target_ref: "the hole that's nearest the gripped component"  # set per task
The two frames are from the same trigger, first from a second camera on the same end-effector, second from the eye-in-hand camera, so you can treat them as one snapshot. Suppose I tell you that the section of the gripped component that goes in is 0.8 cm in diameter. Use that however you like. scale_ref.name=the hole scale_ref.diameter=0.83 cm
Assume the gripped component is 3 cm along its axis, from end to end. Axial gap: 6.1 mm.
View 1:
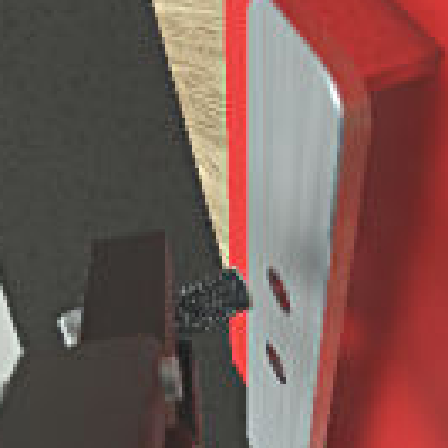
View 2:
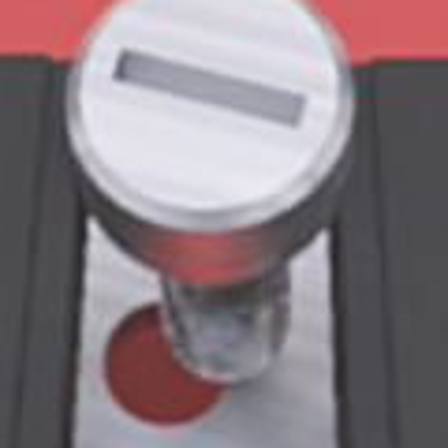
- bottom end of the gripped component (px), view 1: x=243, y=286
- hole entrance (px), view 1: x=279, y=291
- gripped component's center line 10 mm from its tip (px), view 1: x=188, y=311
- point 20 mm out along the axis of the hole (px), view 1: x=169, y=335
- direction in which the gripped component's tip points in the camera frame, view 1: [0.91, -0.36, 0.20]
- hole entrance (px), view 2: x=166, y=362
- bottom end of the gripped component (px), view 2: x=228, y=321
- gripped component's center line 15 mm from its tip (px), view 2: x=219, y=213
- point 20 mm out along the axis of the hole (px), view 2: x=170, y=222
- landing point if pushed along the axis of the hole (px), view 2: x=226, y=360
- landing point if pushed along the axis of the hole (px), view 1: x=276, y=273

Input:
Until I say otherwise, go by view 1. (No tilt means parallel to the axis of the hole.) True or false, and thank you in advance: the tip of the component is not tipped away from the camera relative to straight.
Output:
True

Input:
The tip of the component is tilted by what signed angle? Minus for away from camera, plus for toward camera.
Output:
+2°

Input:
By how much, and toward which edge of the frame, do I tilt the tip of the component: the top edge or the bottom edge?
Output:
3° toward the bottom edge

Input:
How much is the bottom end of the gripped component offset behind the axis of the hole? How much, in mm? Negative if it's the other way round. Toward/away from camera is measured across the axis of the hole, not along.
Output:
-2.5

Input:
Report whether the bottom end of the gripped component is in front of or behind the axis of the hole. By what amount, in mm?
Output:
2.5 mm in front
